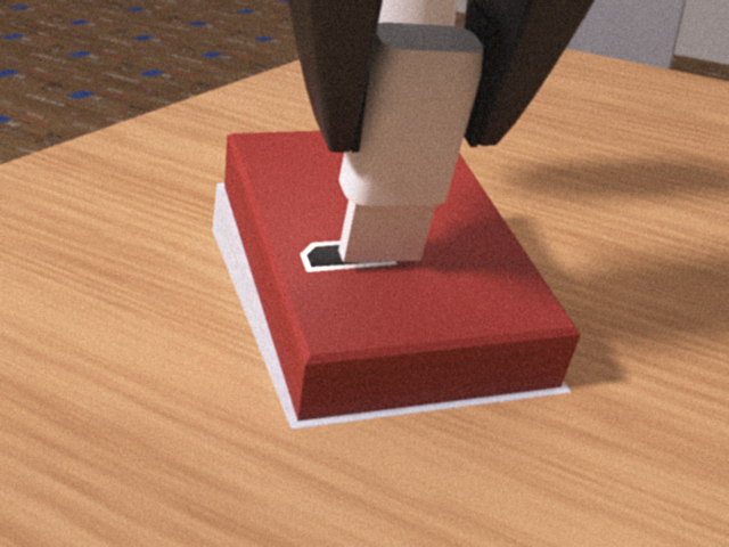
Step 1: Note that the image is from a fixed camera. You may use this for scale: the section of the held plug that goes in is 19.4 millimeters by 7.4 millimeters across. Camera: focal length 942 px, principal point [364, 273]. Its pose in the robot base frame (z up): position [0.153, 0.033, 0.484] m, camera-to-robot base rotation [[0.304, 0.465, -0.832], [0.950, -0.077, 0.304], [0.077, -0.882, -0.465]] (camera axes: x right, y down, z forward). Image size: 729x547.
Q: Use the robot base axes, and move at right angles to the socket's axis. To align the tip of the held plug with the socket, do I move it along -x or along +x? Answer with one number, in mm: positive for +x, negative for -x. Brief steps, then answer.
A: Move right ≈ -7.3 mm, along [0.37, 0.93, -0.07]
Move to the far side ≈ 0.9 mm, along [-0.91, 0.38, 0.18]
x: -7.3 × 0.37 + 0.9 × -0.91 = -3.5 mm
Final answer: -3.5
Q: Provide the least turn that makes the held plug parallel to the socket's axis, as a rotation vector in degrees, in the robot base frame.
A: [2, -1, 0]
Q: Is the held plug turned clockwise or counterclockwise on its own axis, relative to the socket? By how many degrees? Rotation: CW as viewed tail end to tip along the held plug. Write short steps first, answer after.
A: Across its tip, its midline runs from [339, 253] to [416, 251]
Matched to the socket, that would run from [339, 253] to [415, 250]
So it's rolled about 2° clockwise
Final answer: Clockwise, 2°
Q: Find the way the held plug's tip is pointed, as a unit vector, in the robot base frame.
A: [-0.20, -0.04, -0.98]
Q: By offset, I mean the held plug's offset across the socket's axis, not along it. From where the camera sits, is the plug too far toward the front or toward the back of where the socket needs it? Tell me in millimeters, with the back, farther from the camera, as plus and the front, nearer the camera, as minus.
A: -0.9 mm
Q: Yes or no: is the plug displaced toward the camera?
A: Yes
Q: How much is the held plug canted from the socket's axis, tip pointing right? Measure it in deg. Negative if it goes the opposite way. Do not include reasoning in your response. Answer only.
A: -2
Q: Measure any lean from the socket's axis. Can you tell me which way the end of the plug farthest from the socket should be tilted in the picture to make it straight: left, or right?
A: Left
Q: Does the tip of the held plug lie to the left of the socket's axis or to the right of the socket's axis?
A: Right
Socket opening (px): [346, 254]
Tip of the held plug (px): [378, 252]
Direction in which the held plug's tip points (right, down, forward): [-0.18, 0.77, 0.61]
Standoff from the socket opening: 2.9 mm
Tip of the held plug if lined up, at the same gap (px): [348, 244]
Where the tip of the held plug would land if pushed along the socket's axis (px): [376, 261]
